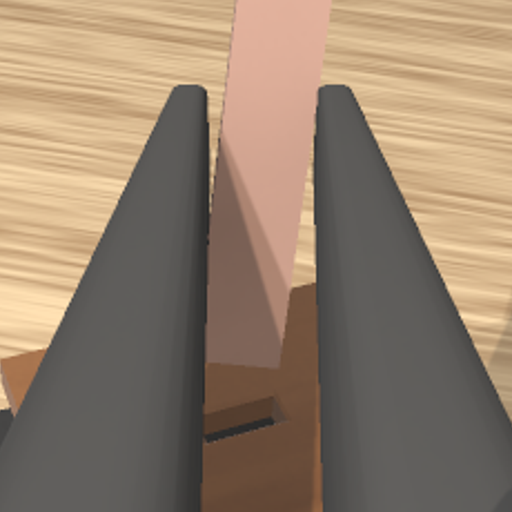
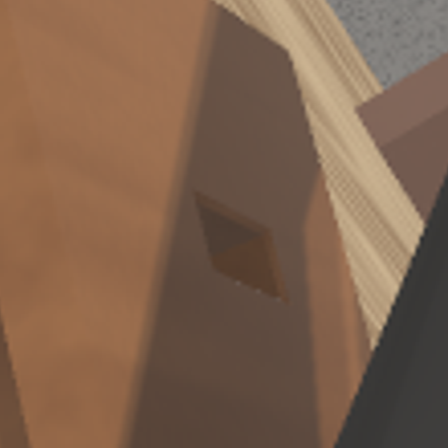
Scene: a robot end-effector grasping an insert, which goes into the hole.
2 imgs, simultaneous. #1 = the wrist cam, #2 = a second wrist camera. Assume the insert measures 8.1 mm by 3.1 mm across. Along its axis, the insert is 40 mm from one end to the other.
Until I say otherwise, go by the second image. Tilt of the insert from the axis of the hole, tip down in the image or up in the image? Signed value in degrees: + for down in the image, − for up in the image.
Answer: 9
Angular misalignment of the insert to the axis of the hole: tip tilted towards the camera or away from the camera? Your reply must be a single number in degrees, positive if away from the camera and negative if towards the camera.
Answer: -14
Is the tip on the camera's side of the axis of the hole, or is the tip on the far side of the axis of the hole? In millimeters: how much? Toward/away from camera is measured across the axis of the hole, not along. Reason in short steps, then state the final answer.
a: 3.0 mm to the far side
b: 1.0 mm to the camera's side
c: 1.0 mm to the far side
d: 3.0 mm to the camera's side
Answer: The second image: tip at (397, 178), hole at (242, 248)
The first image: tip at (236, 356), hole at (241, 416)
Let g be the gap along the axis, d the offset away from the second image's camera, and s the offset downward in the second image
s ≈ -0.3 mm
In the second image it looks 7.9 mm out along the axis: 0.95 g + 0.32 d = 7.9
In the first image it looks -0.9 mm across the axis (right is positive): 0.71 d + 0.7 s = -0.9
Solving: g = 8.6 mm, d = -1.0 mm
=> b
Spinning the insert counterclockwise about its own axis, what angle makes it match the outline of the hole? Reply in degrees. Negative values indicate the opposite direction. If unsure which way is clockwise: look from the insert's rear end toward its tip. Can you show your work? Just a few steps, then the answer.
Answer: Across its tip, its midline runs from (385, 158) to (408, 199)
Matched to the hole, that would run from (381, 152) to (412, 204)
So it's rolled about 22° clockwise
=> 22
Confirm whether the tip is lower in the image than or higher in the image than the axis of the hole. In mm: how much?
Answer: Higher, 0.3 mm
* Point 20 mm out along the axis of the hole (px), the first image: (251, 264)
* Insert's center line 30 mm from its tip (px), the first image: (275, 55)
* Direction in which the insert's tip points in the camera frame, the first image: [-0.12, 0.93, 0.34]
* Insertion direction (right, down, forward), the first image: [-0.06, 0.80, 0.59]
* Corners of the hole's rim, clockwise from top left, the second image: (196, 196), (268, 232), (286, 297), (214, 265)
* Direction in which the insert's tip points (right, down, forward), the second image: [-0.85, 0.51, -0.15]
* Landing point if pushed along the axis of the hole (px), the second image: (234, 244)
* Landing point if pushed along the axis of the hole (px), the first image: (232, 419)
